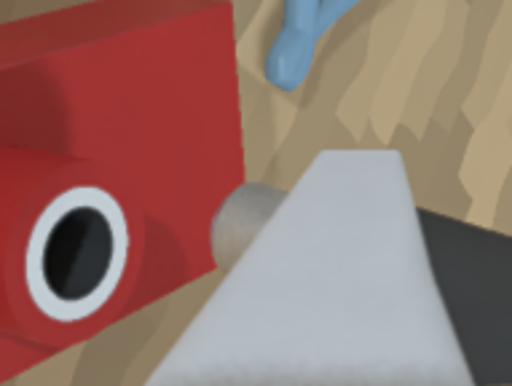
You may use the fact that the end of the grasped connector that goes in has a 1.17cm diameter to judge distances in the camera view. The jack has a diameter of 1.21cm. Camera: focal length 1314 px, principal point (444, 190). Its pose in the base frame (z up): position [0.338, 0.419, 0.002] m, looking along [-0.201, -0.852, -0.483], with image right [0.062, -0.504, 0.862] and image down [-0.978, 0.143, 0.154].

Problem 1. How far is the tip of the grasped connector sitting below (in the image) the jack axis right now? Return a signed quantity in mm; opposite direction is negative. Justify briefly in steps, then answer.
Tip at (230, 223), jack at (78, 253)
Gap along the axis ≈ 18.4 mm
Pushed straight in, it lands at (118, 199)
Its miss has a component of 61.4 px up in the image
Scale that way ≈ 7.96 px/mm
Offset = 61.4 / 7.96 = 7.7 mm
Final answer: -7.7
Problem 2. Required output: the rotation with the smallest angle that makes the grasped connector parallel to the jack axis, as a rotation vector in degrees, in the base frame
[-3, 7, 0]
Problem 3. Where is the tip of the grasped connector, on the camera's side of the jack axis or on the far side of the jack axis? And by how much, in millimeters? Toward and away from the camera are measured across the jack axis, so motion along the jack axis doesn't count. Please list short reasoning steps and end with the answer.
Tip at (230, 223), jack at (78, 253)
Gap along the axis ≈ 18.4 mm
Pushed straight in, it lands at (118, 199)
Its miss has a component of 25.3 px away from the camera
Scale that way ≈ 5.58 px/mm
Offset = 25.3 / 5.58 = 4.5 mm
Final answer: 4.5 mm to the far side
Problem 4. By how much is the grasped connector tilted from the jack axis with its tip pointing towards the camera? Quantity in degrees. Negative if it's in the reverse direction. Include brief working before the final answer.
If it were straight, the grasped connector would be seen about 52° from end-on
It's seen about 58° from end-on
Its tail end leans 58 - 52 = 6° away from the camera, so its tip points towards the camera
Final answer: 6
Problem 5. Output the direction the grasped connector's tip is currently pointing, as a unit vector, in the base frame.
[0.12, 0.06, -0.99]
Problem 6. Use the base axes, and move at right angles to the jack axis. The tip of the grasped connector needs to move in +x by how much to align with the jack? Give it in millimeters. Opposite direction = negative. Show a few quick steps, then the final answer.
Move down in the image ≈ 7.7 mm, along [-0.95, 0.32, 0.00]
Move away from the camera ≈ -4.5 mm, along [-0.32, -0.95, 0.00]
x: 7.7 × -0.95 + -4.5 × -0.32 = -5.9 mm
Final answer: -5.9
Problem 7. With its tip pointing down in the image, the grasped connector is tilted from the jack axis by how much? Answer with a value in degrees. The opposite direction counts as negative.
-6
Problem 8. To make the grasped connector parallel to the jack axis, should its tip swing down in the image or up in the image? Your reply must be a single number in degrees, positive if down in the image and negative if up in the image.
6
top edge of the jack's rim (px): (90, 206)
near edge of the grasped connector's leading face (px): (212, 219)
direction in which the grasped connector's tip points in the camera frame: [-0.87, -0.27, 0.41]
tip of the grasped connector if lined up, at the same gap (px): (192, 281)
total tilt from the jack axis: 8 deg
